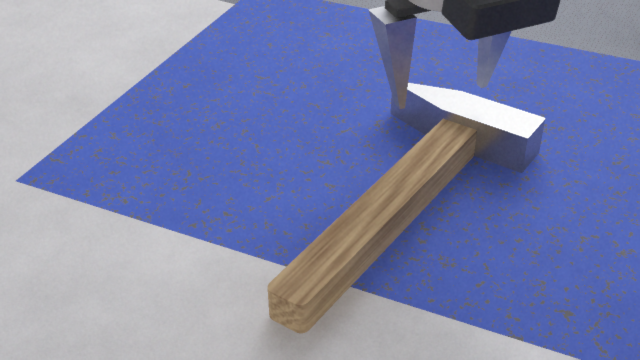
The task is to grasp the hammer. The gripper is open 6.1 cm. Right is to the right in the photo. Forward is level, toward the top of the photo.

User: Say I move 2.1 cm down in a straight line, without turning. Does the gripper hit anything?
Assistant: Yes
